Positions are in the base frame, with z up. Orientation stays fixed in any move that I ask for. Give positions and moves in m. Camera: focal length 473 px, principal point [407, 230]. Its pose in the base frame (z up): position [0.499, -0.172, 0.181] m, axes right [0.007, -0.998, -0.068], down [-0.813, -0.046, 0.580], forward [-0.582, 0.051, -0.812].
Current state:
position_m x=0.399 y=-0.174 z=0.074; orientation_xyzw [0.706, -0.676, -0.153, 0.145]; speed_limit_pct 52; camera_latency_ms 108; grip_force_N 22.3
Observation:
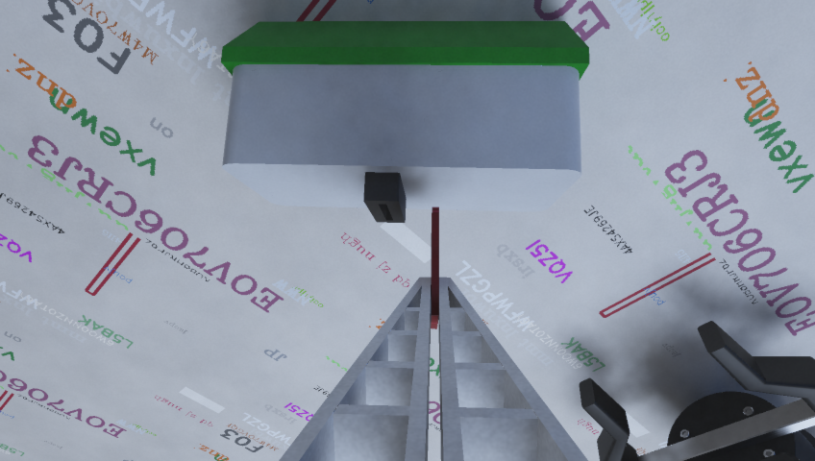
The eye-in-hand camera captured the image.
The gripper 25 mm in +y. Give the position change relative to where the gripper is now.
x=0.000 y=0.025 z=0.000
